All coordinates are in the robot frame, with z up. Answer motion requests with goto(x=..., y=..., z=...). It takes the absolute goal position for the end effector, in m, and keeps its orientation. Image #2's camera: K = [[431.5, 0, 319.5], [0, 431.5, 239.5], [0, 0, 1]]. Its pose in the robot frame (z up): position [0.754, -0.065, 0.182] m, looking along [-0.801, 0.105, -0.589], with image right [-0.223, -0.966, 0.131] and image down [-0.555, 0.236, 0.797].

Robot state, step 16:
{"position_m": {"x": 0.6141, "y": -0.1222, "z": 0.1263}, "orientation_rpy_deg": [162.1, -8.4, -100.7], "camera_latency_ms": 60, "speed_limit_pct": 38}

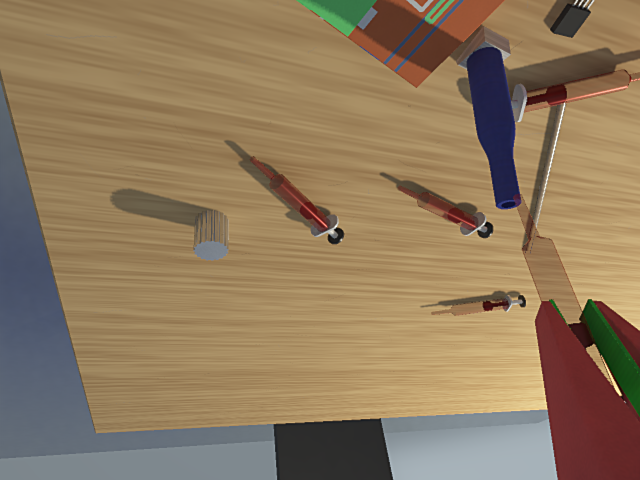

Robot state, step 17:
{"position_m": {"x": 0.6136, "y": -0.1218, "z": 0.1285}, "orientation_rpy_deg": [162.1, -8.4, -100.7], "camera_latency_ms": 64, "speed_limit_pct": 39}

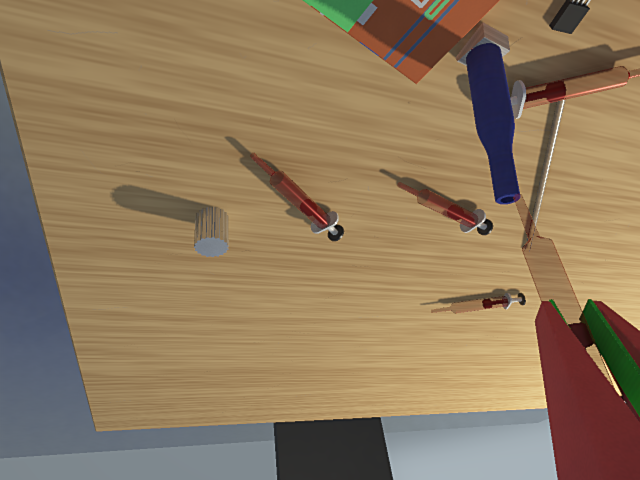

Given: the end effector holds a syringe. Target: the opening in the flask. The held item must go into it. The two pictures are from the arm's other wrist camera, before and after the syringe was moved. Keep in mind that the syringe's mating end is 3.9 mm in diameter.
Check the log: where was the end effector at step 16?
{"x": 0.6141, "y": -0.1222, "z": 0.1263}
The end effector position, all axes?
{"x": 0.6136, "y": -0.1218, "z": 0.1285}
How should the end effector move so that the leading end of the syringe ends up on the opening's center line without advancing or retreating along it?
goto(x=0.6046, y=-0.1206, z=0.1262)
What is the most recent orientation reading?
[162.1, -8.4, -100.7]
